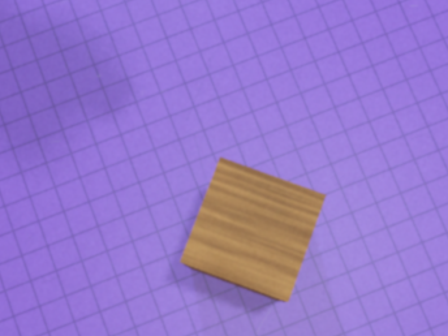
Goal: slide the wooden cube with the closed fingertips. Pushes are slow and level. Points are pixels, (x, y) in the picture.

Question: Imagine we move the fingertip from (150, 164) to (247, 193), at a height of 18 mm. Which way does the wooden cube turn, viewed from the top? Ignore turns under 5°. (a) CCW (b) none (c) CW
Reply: c

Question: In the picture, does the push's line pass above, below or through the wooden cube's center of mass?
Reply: Above it
